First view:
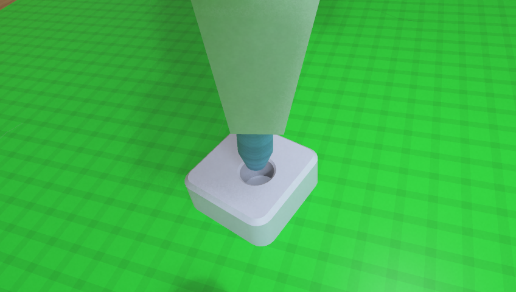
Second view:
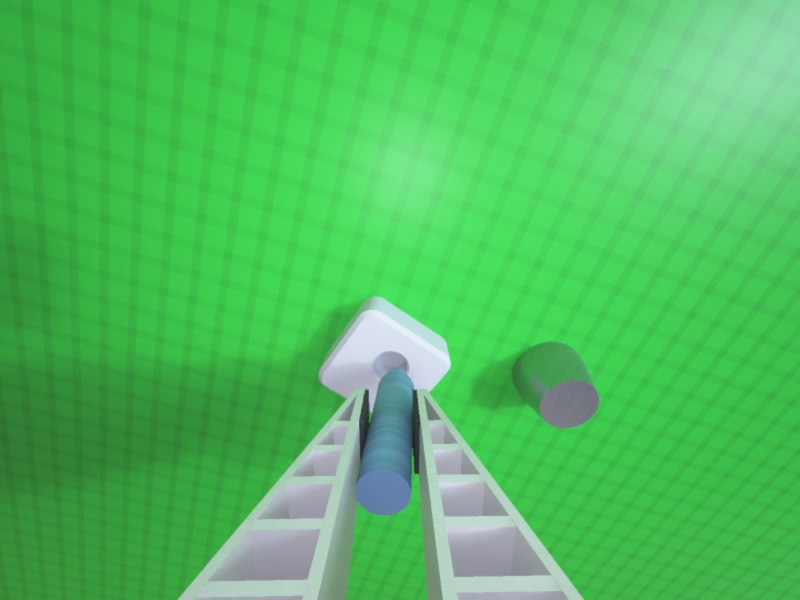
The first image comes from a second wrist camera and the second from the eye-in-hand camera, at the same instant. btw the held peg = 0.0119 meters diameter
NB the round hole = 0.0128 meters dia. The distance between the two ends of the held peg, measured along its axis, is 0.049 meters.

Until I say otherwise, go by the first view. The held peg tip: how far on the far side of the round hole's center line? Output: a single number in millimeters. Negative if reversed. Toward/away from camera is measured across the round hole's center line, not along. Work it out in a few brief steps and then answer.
The first view: tip at (256, 163), round hole at (256, 170)
The second view: tip at (397, 377), round hole at (390, 367)
Let g be the gap along the axis, d the offset away from the first view's camera, and s the offset to the right in the first view
s ≈ 0.3 mm
In the first view it looks 2.3 mm out along the axis: 0.66 g + 0.75 d = 2.3
In the second view it looks 2.9 mm across the axis (right is positive): -0.97 d - 0.25 s = 2.9
Solving: g = 7.0 mm, d = -3.1 mm
=> -3.1

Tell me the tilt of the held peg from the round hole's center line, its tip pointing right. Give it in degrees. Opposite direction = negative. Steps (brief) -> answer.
Tip at (256, 163)
10 mm back along its center line: (255, 142)
If it were straight, that would be at (252, 143)
The difference has a component of 2.8 px right
At about 3.03 px/mm, that's 2.8 / 3.03 = 0.9 mm
Its back end leans asin(0.9 / 10) = 5° that way, so its tip points left
=> -5
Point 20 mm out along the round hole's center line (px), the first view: (249, 130)
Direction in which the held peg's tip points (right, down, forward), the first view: [0.02, 0.72, 0.69]
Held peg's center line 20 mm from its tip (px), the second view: (393, 411)
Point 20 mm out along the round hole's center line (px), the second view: (387, 402)
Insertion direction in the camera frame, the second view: [0.01, -0.35, 0.94]
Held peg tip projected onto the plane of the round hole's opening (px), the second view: (398, 366)
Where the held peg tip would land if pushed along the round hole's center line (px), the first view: (258, 176)

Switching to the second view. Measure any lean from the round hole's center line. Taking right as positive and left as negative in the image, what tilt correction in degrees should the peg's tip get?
-2°

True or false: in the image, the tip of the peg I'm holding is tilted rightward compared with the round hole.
True
